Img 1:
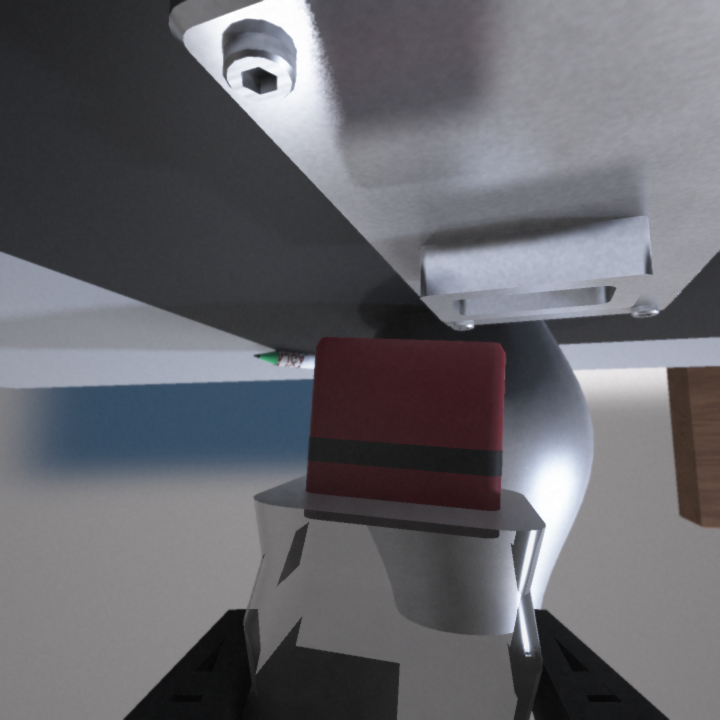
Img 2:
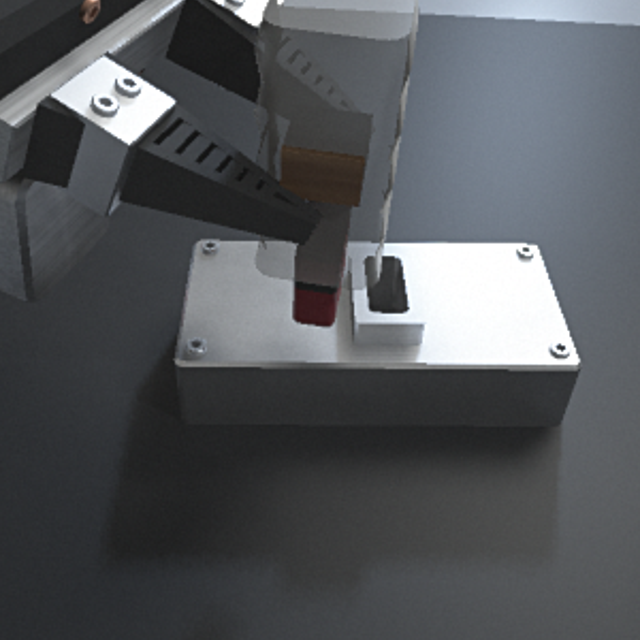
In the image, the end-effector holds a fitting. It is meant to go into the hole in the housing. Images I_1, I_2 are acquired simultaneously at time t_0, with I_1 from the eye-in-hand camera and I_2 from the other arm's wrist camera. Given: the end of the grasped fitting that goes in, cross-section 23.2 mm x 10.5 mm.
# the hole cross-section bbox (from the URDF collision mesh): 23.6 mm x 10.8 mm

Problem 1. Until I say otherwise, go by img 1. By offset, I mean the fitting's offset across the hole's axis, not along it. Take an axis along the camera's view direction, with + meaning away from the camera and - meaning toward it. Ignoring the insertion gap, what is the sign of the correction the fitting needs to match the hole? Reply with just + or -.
+
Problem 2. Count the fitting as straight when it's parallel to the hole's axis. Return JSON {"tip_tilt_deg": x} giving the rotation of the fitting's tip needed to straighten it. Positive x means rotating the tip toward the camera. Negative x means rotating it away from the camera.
{"tip_tilt_deg": -1.9}
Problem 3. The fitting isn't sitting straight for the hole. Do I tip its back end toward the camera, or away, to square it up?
Toward
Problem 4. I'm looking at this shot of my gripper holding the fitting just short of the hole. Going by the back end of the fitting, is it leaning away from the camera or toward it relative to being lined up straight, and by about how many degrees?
Away from the camera, 1.9°
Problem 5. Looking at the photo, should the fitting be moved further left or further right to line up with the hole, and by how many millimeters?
Further right, 16.7 mm
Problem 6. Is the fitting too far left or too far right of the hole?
left
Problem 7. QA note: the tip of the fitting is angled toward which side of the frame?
Right
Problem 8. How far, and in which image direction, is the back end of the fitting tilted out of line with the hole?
4.1° to the left
